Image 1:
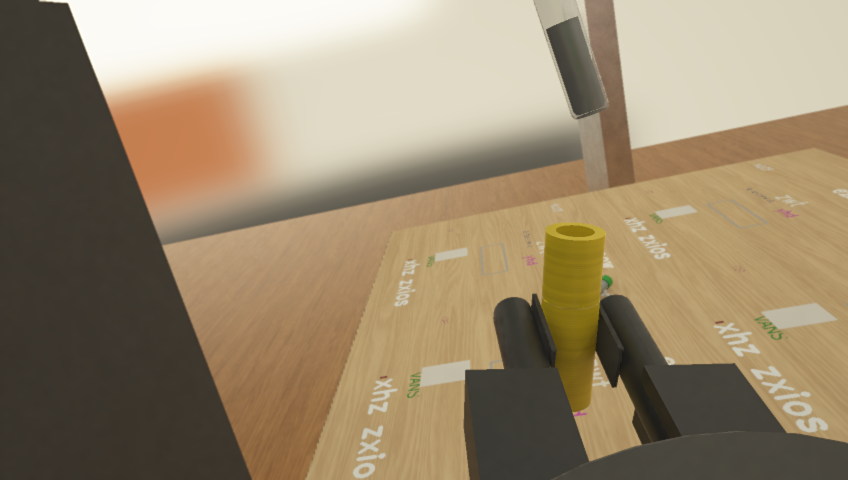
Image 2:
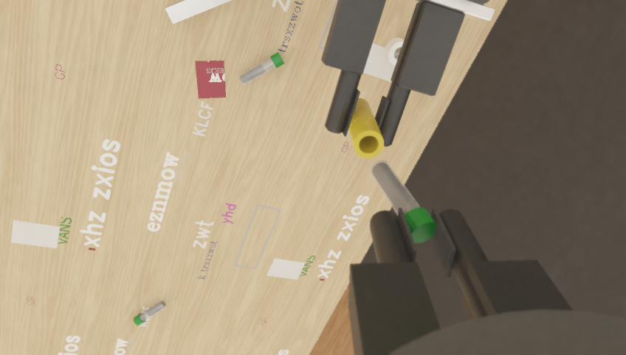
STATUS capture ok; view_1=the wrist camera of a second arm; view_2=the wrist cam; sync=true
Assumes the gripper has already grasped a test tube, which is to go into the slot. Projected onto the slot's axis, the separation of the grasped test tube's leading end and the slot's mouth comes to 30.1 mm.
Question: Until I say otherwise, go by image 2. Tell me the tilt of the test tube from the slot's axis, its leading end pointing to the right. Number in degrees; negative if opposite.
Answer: -12

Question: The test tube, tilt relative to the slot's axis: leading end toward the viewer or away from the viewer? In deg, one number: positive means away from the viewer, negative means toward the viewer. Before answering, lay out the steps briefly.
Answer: Leading end at [378, 167]
30 mm back along its center line: [412, 215]
If it were straight, that would be at [391, 204]
The difference has a component of 19.8 px away from the viewer
At about 2.19 px/mm, that's 19.8 / 2.19 = 9.0 mm
Its tail end leans asin(9.0 / 30) = 17° that way, so its leading end points toward the viewer
So: -17

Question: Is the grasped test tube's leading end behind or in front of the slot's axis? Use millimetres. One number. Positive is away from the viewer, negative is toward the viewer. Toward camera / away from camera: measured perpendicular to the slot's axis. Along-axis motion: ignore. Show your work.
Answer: Image 2: leading end at [378, 167], slot at [368, 144]
Image 1: leading end at [591, 113], slot at [575, 230]
Let g be the gap along the axis, d the offset away from image 2's camera, and s the offset to the right in image 2
s ≈ 1.0 mm
In image 2 it looks 10.5 mm out along the axis: 0.44 g + 0.9 d = 10.5
In image 1 it looks 27.8 mm out along the axis: 0.95 g + 0.19 d - 0.24 s = 27.8
Solving: g = 30.1 mm, d = -3.1 mm
So: -3.1
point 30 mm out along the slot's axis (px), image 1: [583, 112]
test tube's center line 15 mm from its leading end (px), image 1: [571, 51]
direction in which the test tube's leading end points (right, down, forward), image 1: [0.36, 0.91, 0.19]
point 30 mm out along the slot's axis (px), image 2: [378, 173]
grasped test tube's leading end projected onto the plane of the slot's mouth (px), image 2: [369, 138]
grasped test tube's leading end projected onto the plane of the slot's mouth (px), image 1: [582, 234]

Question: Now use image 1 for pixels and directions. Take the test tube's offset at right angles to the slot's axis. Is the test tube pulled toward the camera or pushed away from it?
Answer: pulled

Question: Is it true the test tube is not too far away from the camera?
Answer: Yes
